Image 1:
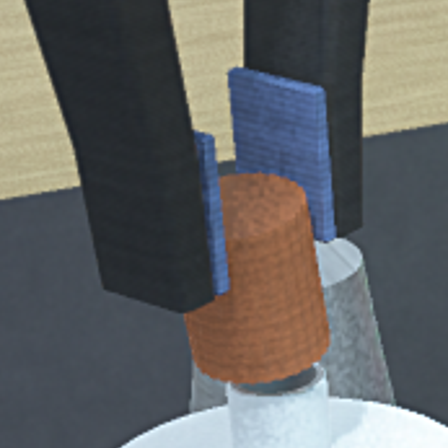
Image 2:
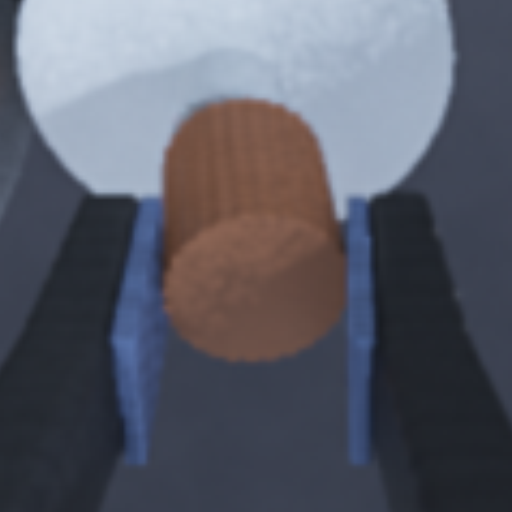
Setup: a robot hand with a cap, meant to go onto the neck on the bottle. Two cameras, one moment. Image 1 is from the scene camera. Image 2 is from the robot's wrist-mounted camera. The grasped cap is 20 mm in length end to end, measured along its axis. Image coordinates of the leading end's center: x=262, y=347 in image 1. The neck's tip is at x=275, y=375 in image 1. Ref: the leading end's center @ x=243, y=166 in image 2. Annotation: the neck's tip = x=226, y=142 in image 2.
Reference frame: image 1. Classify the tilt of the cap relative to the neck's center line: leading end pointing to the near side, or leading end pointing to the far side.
Far side

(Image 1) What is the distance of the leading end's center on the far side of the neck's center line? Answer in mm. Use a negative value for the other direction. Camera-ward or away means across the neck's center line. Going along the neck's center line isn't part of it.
-1.6
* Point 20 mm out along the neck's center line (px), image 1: x=262, y=229
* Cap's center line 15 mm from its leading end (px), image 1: x=241, y=242
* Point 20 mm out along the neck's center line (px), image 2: x=212, y=259
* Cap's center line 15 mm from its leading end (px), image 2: x=253, y=256
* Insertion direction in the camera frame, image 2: [0.01, -0.46, 0.89]
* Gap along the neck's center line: 4.7 mm
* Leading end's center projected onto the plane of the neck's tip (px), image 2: x=245, y=142
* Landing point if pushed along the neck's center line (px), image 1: x=265, y=381
